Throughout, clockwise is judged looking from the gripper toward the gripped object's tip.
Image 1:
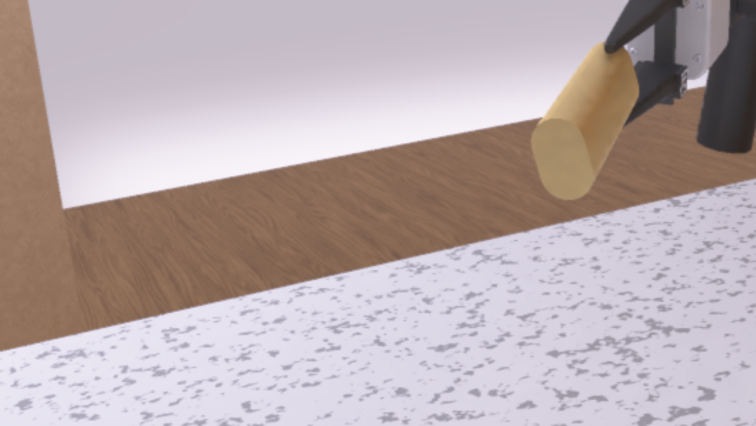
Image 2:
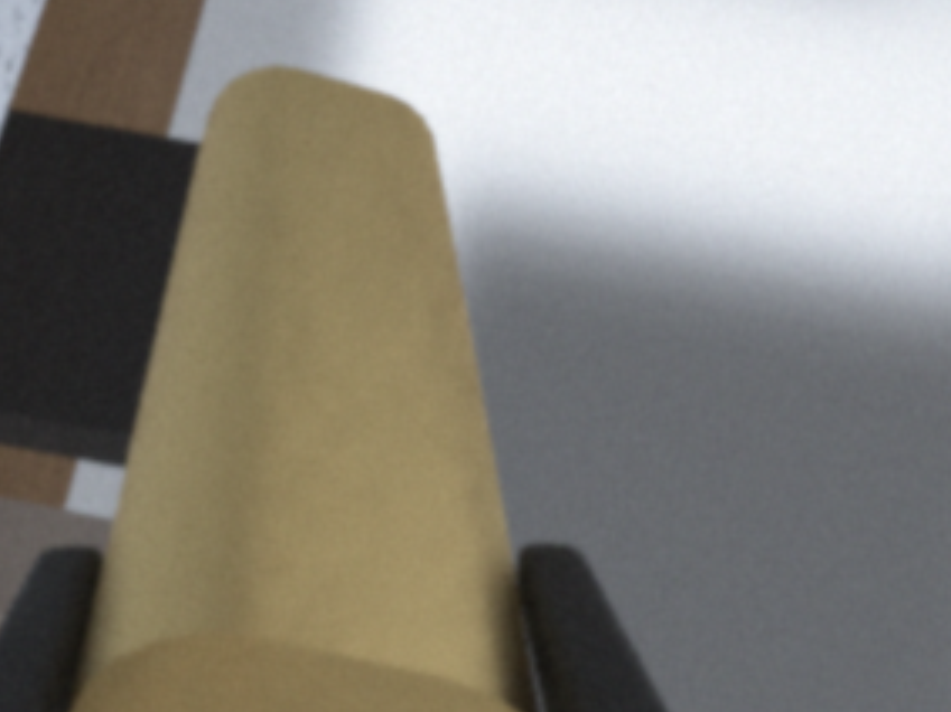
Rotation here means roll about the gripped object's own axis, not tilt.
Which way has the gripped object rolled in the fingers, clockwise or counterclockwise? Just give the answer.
clockwise
